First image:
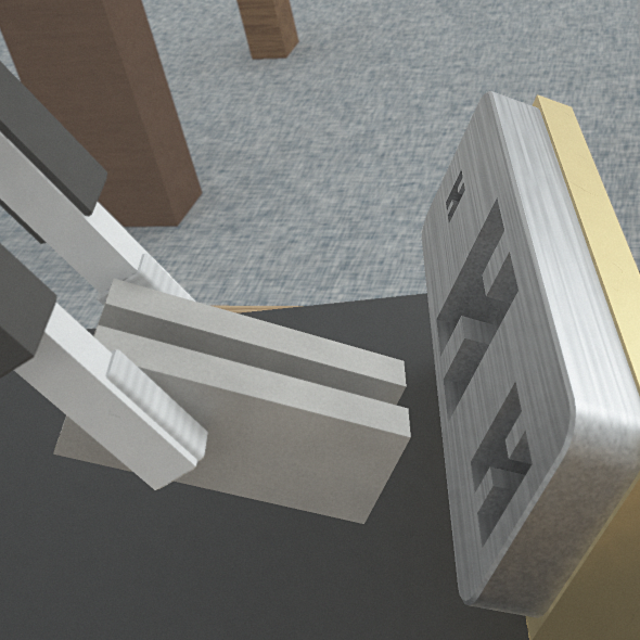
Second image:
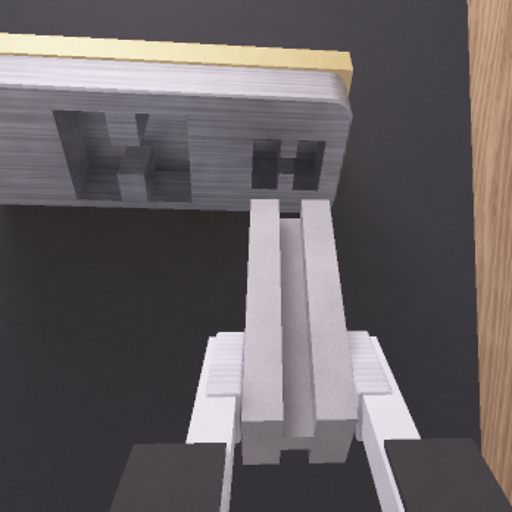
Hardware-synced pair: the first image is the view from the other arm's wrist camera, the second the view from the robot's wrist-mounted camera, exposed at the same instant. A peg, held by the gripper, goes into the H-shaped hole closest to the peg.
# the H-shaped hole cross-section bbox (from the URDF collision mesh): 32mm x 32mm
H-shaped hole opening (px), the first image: [499, 462]
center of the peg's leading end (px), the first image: [384, 440]
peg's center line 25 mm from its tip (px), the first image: [292, 416]
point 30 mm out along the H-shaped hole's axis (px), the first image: [395, 438]
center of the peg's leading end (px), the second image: [288, 225]
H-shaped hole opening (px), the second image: [287, 165]
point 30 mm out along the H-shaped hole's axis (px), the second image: [289, 218]
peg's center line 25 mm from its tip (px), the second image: [290, 279]
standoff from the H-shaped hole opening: 32.4 mm
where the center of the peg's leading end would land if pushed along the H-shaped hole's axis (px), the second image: [286, 168]
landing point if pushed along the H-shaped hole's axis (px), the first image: [496, 466]
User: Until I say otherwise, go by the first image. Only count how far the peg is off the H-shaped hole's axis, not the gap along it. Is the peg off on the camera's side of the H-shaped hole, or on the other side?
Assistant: the other side
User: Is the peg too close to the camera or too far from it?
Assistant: Too far
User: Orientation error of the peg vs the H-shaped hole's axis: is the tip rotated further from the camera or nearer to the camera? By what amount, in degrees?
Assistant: 1° further
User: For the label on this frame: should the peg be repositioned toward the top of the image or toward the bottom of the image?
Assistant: Top
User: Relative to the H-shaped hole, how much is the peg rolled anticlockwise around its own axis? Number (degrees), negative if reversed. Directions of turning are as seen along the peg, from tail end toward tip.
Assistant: 2
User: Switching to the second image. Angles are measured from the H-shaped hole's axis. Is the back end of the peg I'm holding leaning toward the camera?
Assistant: Yes.
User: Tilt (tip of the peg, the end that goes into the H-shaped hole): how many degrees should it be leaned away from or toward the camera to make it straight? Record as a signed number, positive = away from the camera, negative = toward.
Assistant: -2°
